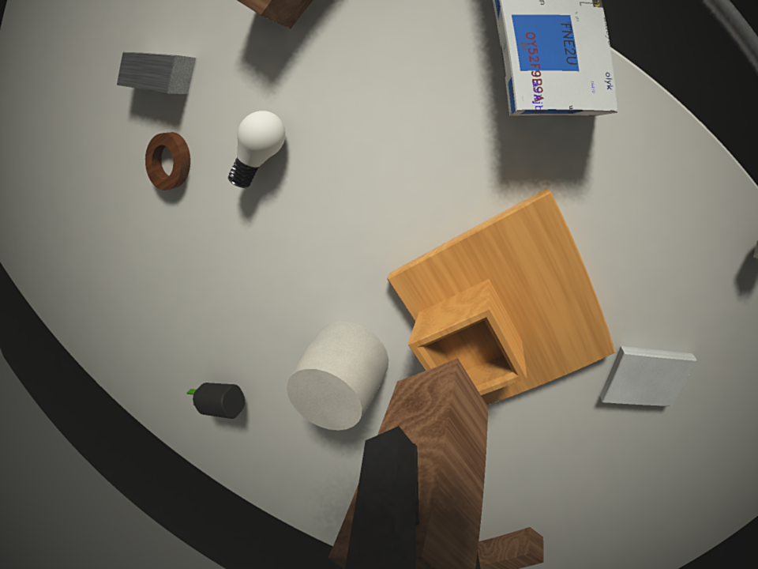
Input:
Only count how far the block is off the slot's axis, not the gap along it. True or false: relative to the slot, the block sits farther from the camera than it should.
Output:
True

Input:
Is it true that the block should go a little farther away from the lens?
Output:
No

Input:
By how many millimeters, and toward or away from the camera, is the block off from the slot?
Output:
9.0 mm away from the camera.

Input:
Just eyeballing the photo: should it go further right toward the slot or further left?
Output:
It should go further right.
